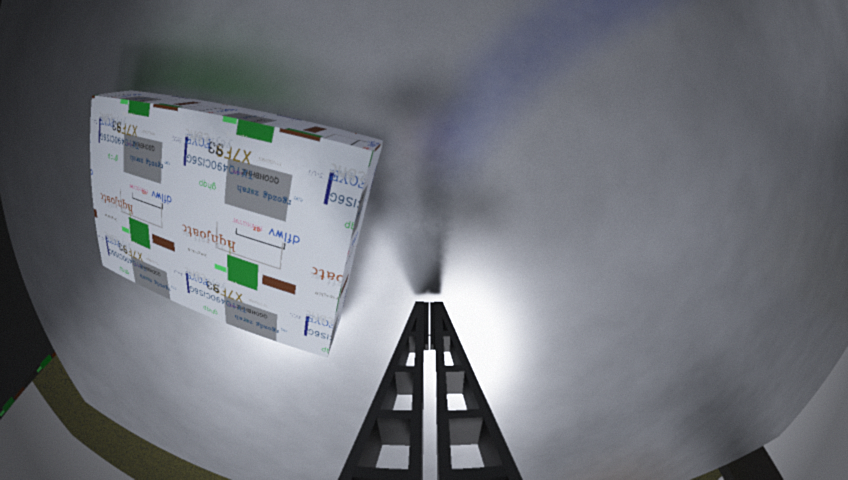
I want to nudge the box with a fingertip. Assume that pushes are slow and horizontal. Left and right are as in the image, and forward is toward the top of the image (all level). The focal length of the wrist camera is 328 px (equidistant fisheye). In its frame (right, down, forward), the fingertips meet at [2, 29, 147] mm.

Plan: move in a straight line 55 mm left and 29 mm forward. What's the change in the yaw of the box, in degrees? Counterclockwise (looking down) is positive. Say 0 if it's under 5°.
0
